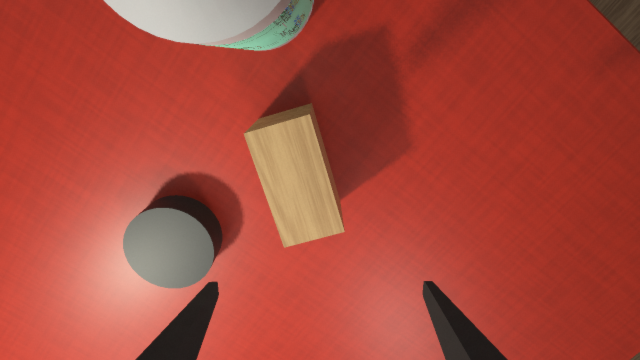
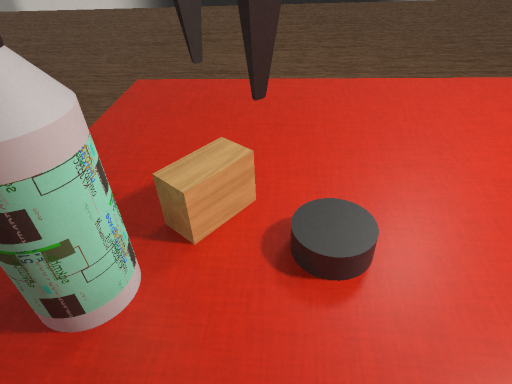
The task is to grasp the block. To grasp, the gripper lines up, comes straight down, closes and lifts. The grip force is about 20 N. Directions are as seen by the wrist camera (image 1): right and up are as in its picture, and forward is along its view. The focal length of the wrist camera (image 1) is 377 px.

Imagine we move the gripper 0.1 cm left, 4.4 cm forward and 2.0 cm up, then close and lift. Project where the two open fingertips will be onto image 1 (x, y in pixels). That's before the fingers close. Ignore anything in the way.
(238, 230) and (400, 230)

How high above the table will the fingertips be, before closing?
5.6 cm

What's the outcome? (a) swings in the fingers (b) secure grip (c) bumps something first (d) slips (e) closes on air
e

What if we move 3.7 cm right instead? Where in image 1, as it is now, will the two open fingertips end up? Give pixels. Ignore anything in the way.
(302, 287) and (507, 287)
